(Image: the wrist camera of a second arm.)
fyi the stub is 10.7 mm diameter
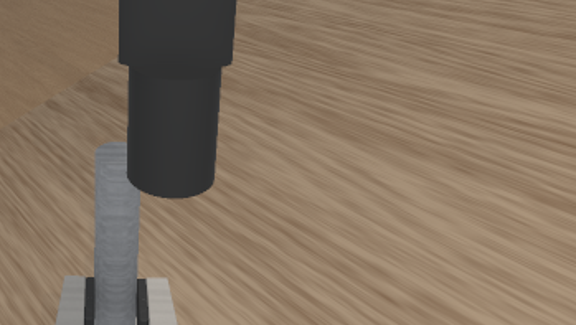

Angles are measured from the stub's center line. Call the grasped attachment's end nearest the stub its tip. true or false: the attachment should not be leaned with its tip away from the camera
false
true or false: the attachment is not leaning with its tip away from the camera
true
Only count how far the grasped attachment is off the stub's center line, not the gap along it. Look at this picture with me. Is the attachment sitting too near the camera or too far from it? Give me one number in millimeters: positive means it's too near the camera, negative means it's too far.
+19.8 mm
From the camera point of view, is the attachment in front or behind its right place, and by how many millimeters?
In front, 19.8 mm
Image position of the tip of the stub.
(118, 153)
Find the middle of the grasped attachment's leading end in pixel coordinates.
(170, 176)
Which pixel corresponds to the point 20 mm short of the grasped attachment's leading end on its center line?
(174, 82)
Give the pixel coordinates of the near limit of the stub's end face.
(117, 166)
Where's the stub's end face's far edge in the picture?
(119, 141)
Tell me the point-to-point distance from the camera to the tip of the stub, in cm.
16.3 cm
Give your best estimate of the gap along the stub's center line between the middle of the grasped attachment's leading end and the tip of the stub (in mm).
7.5
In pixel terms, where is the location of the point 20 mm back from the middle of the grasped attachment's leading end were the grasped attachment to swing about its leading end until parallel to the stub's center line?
(175, 85)
